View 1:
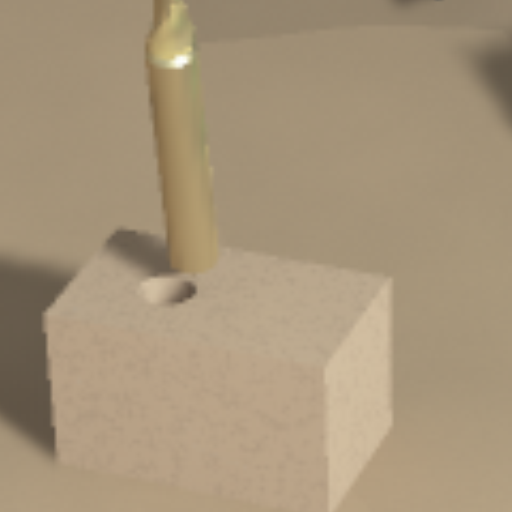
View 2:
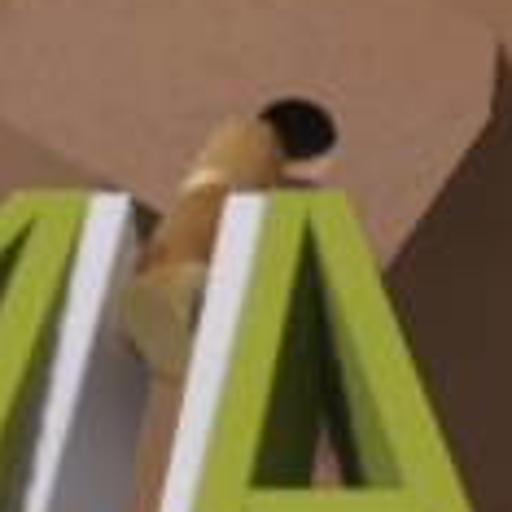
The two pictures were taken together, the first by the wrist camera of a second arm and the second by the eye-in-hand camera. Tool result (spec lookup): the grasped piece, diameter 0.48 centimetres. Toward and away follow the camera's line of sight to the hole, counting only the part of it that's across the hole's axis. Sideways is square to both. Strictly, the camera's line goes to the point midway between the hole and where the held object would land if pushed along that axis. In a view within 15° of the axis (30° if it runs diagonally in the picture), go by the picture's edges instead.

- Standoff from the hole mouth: 2.9 mm
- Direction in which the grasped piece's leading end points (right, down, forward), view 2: [-0.07, -0.15, 0.99]
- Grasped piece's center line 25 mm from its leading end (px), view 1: (172, 58)
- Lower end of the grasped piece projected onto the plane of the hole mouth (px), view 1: (195, 285)
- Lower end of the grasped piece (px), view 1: (194, 260)
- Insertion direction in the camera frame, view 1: [0.02, 0.77, 0.63]

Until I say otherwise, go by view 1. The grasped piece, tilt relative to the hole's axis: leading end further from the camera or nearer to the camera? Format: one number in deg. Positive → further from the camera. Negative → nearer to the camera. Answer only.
+14
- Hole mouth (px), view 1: (167, 289)
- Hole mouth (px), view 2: (295, 138)
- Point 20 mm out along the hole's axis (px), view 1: (156, 102)
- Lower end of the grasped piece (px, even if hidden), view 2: (246, 154)
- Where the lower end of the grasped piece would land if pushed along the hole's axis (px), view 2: (252, 139)

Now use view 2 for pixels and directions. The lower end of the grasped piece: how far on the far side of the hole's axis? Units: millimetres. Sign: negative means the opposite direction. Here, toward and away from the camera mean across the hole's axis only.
+0.9
